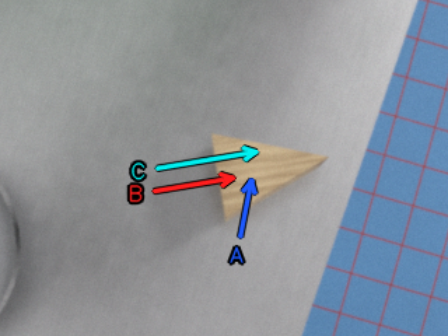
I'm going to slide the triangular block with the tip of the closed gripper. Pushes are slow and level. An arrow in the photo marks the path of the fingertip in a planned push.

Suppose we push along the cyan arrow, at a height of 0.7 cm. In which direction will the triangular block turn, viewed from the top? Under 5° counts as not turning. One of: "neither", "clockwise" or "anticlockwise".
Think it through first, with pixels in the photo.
The push goes from (157, 168) to (255, 151).
In the photo, it goes mostly right.
The center of mass is at (253, 174).
The push's line passes above the center of mass.
Pushing right, above the center of mass, turns it clockwise.
Answer: clockwise
